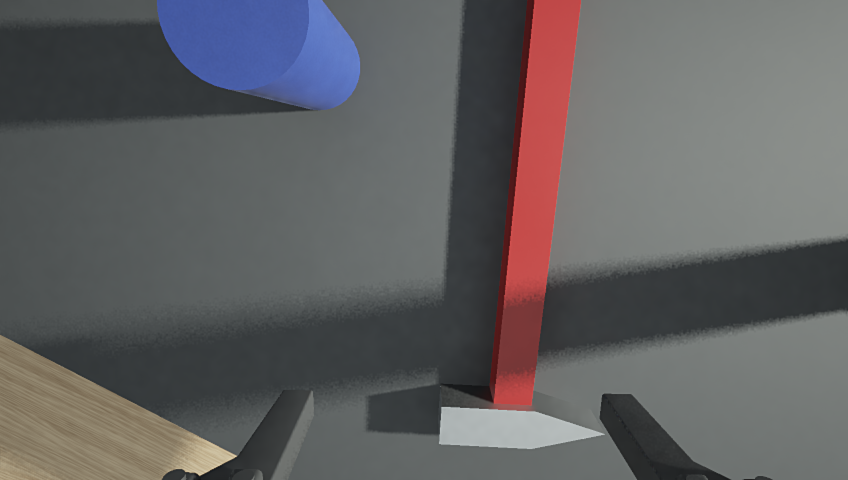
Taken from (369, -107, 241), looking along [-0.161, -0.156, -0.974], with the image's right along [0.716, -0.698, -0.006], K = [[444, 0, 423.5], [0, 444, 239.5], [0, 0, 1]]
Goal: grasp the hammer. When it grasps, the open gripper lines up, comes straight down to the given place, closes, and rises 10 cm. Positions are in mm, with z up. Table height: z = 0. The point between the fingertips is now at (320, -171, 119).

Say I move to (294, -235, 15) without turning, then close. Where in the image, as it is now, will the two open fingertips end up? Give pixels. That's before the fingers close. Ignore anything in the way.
(410, 396) and (564, 398)

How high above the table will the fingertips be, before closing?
15 mm

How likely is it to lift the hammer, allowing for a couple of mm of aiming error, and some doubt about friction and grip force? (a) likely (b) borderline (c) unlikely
a
